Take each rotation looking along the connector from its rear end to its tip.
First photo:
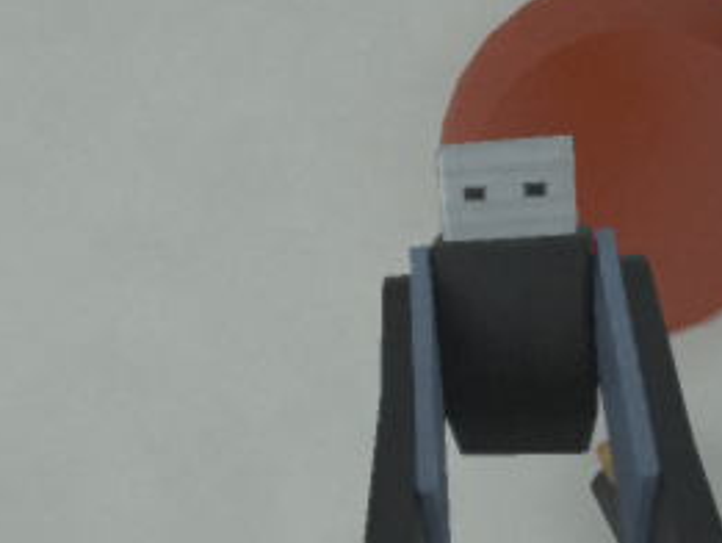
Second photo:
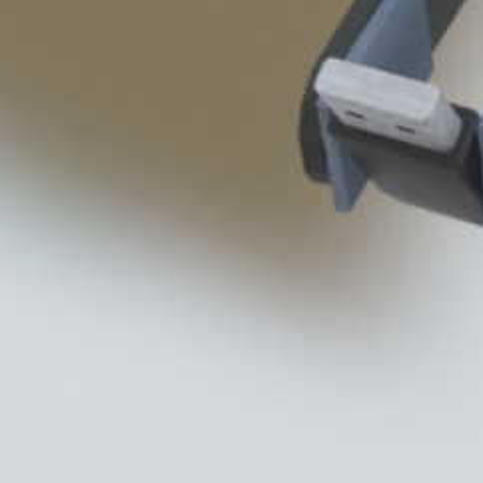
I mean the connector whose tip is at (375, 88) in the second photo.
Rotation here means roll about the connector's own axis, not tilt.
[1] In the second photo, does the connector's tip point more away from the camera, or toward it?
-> Toward
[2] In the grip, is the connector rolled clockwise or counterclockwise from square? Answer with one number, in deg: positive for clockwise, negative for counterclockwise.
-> -7
